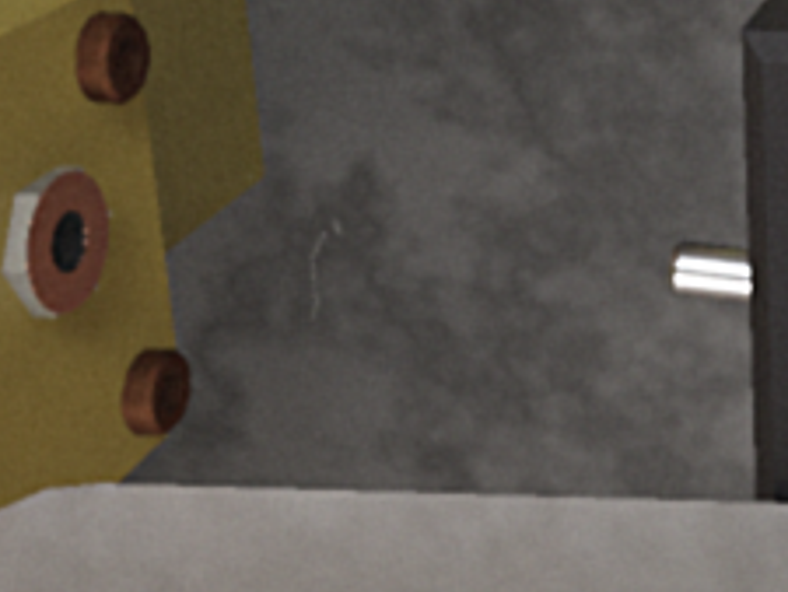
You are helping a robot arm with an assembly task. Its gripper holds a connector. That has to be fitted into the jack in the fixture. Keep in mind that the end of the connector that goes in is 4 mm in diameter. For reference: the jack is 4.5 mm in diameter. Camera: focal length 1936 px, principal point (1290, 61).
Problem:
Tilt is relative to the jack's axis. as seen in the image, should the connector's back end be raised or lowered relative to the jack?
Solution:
it should be raised.
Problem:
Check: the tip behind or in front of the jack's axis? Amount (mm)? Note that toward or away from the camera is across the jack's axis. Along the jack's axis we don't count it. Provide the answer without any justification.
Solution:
4.9 mm behind
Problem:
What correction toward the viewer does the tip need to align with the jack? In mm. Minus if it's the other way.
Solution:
+4.9
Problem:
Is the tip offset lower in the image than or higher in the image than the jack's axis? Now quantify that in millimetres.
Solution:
0.1 mm lower
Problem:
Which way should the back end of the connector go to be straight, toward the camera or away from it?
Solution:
Toward the camera, by 13°.
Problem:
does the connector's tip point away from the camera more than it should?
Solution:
no
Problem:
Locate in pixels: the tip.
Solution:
(670, 266)
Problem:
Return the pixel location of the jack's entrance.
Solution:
(68, 241)
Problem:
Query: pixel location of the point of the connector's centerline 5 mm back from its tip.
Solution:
(739, 274)
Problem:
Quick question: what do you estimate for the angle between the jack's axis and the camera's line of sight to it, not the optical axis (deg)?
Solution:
61
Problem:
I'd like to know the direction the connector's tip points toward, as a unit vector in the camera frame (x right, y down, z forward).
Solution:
[-0.95, -0.15, -0.26]
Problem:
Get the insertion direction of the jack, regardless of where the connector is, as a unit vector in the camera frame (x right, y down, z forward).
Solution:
[-1.00, -0.04, -0.06]
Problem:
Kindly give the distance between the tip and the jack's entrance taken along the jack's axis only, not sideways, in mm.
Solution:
40.7
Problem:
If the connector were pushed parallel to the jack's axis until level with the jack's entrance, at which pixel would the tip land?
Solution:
(106, 245)
